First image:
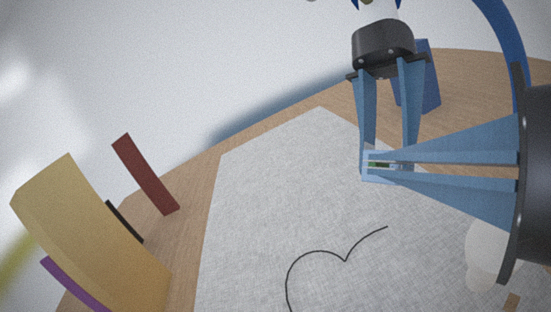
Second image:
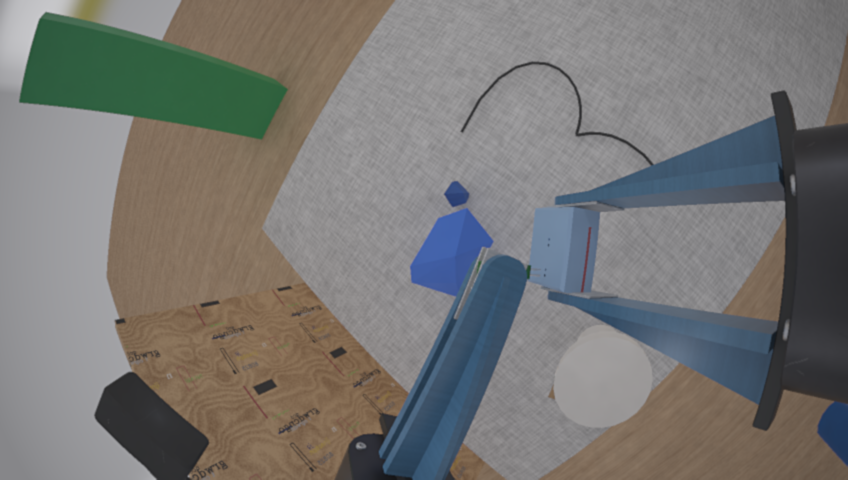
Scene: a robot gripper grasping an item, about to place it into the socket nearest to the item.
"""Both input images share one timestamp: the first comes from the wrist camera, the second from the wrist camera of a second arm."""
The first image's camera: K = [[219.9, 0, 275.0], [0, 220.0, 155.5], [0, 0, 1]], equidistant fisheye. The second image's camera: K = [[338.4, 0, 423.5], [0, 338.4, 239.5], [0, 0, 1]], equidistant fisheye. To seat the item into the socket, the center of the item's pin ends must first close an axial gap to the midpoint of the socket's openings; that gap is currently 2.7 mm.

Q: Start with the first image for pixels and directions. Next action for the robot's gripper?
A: It's lined up and straight, so push it straight in.

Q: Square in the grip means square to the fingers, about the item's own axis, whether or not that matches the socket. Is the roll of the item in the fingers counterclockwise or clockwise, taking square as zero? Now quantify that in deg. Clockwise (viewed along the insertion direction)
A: Unclear from this view: probably between 31° clockwise and 18° counterclockwise. A closer look or another angle would help.
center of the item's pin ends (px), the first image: [389, 166]
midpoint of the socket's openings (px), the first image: [390, 166]
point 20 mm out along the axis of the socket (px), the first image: [379, 165]
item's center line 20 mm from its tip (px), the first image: [378, 165]
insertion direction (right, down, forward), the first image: [0.81, 0.09, 0.57]
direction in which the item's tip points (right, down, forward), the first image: [0.81, 0.09, 0.57]
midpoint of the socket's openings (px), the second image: [544, 272]
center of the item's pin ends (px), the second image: [540, 272]
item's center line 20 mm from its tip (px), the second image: [501, 270]
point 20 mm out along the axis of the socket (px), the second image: [506, 270]
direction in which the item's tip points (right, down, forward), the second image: [0.96, 0.09, 0.28]
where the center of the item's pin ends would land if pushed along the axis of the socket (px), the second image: [544, 272]
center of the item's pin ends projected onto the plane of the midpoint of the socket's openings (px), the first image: [390, 166]
